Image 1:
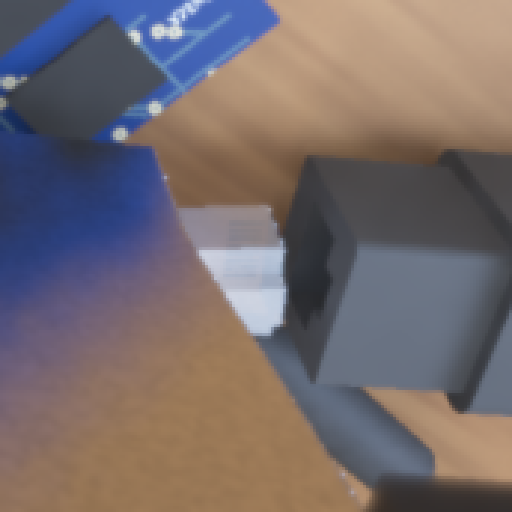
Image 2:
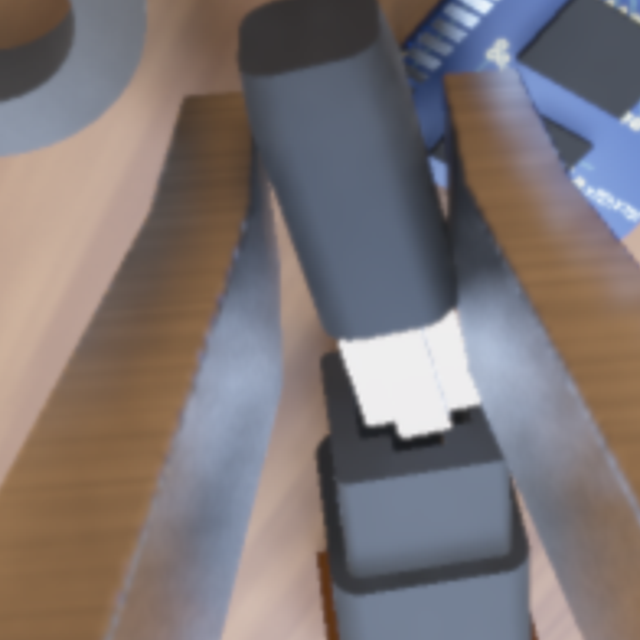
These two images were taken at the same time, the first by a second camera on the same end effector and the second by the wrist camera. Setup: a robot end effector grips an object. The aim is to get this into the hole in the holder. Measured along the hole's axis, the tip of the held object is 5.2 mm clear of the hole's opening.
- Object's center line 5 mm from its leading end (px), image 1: [222, 271]

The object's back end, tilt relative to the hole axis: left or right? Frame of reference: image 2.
Left

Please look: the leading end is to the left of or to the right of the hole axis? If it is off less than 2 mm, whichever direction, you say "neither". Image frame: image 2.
neither

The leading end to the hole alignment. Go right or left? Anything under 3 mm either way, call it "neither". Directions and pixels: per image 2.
neither
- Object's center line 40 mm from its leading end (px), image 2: [326, 88]

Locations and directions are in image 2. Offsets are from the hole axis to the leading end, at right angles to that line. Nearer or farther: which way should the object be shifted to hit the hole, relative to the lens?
Farther

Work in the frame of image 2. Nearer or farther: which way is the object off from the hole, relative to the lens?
Nearer
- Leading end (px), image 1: [271, 270]
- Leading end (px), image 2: [421, 390]
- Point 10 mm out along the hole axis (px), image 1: [217, 259]
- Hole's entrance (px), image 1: [309, 266]
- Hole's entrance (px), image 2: [410, 403]
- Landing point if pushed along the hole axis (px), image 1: [319, 273]
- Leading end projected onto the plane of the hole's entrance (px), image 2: [423, 422]

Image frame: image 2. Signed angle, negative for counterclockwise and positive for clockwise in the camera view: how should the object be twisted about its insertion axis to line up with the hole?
-4°

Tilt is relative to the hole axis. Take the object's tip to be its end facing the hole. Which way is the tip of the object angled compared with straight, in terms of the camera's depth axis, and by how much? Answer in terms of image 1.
Toward the camera, 7°

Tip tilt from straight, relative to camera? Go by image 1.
7° toward the camera.
